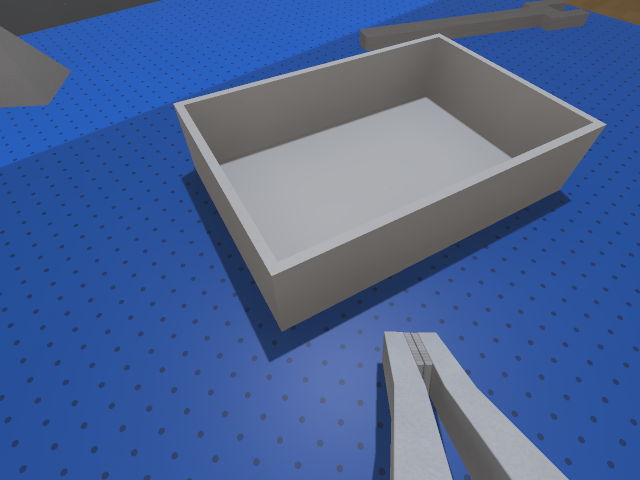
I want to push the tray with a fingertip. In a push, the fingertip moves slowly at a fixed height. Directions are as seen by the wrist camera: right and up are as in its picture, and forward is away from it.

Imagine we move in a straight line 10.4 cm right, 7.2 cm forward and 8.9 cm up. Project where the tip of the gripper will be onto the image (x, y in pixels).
(562, 149)

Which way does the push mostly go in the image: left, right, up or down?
up

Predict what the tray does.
It slides, and turns counterclockwise by about 10° (seen from above).
